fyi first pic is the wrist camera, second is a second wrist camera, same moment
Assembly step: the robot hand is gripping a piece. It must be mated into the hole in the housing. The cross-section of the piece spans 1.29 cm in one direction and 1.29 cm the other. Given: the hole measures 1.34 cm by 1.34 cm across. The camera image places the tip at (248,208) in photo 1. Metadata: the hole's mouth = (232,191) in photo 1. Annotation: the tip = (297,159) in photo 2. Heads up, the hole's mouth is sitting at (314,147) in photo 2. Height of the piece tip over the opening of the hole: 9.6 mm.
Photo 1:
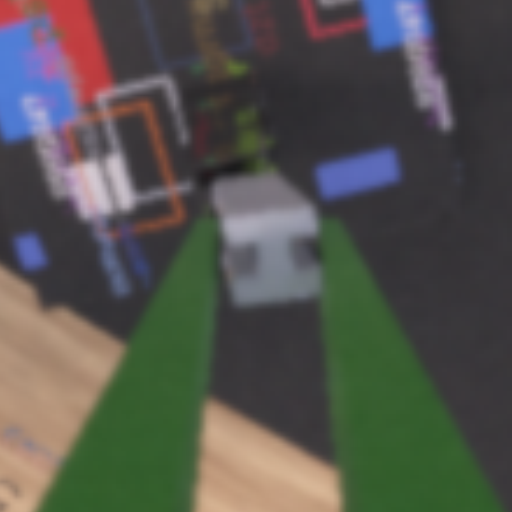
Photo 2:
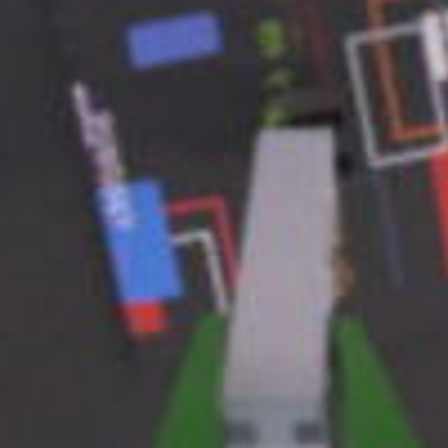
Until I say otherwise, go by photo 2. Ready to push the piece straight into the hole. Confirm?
No. Swing the piece's tail end 21 degrees toward the top of the picture, pivoting on its tip. Turn it 8 degrees counterclockwise, as seen from its tail end. Shift the piece 3.0 mm right and 0.6 mm toward the top of the picture. Then push it straight in.
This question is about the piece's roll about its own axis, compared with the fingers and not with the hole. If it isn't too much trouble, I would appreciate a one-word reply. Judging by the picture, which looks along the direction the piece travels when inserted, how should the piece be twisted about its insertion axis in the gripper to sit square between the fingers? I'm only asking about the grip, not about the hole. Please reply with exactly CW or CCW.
CW
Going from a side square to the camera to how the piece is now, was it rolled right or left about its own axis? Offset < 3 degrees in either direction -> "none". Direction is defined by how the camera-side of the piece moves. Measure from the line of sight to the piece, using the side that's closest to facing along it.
left
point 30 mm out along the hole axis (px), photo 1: (237,259)
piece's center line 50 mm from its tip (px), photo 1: (265,239)
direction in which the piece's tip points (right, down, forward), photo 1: [-0.07, 0.05, 1.00]
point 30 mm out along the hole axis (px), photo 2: (314,178)
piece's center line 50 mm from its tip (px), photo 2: (282,336)
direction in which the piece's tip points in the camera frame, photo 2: [0.09, -0.42, 0.90]
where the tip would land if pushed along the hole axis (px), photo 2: (298,150)
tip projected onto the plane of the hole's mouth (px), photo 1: (246,188)
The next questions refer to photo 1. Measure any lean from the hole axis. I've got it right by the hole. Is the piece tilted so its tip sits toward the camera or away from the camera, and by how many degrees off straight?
Tip away from the camera, 21°
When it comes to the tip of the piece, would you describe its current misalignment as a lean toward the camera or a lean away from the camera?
Away
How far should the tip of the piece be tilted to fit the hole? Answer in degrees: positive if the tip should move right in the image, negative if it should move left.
+2°
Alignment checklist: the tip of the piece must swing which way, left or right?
right
